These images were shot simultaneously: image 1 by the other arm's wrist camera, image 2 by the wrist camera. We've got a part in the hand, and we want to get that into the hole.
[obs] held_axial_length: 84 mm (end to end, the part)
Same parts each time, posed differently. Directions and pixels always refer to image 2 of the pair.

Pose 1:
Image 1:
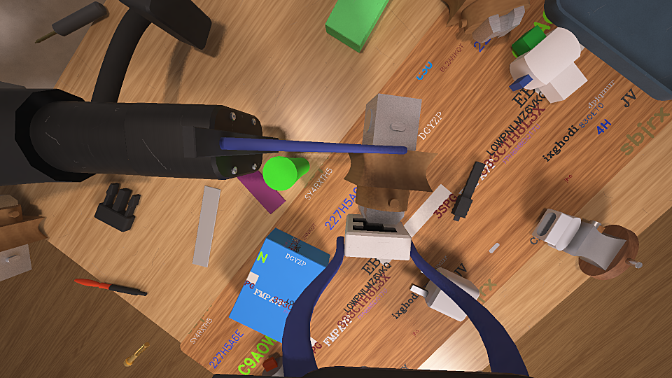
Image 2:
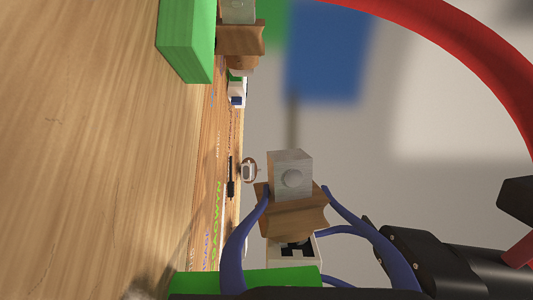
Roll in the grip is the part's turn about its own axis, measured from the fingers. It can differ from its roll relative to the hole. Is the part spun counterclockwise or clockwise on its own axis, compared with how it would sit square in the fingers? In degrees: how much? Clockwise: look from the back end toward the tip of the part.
counterclockwise, 10.7 degrees
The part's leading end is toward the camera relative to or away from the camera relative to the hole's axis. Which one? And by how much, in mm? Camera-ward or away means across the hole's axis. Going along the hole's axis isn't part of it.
away, 3.1 mm
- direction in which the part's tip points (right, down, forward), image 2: [0.05, 0.96, 0.29]

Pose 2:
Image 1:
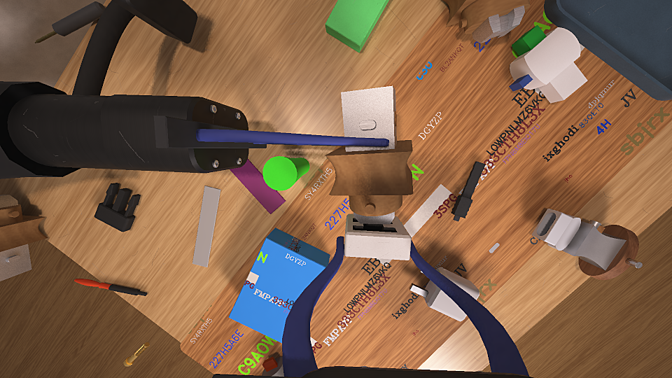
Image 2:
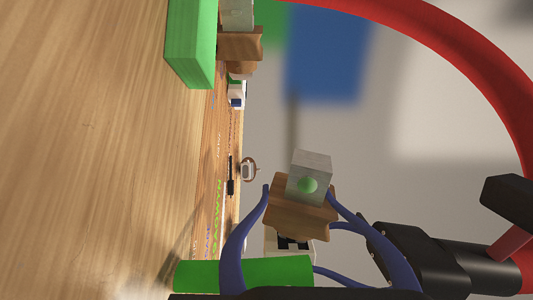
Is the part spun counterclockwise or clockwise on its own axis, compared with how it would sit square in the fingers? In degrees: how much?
clockwise, 12.3 degrees
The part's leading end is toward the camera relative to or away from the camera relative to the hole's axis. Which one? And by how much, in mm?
away, 2.1 mm
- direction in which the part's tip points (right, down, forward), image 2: [-0.14, 0.88, 0.45]

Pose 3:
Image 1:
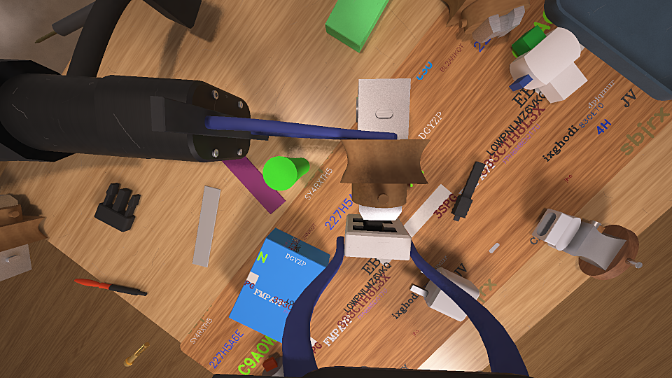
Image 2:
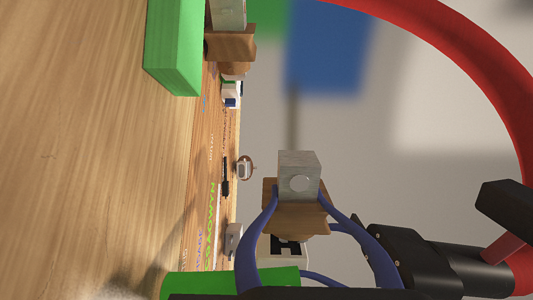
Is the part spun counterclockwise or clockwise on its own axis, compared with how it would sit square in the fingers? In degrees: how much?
0.0 degrees
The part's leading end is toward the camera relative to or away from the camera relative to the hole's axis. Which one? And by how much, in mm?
away, 3.1 mm
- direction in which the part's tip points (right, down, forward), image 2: [-0.01, 0.91, 0.41]

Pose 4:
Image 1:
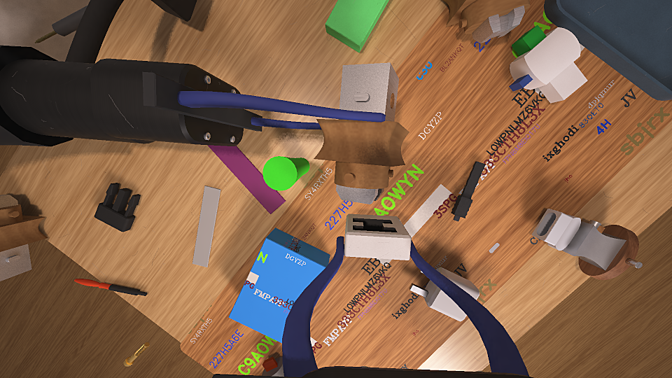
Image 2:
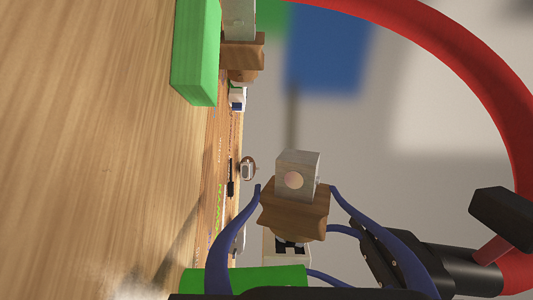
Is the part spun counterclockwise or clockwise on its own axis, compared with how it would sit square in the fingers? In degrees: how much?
clockwise, 19.2 degrees
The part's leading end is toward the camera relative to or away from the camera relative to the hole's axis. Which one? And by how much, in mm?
toward, 9.9 mm
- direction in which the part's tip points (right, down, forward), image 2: [-0.02, 0.94, 0.34]
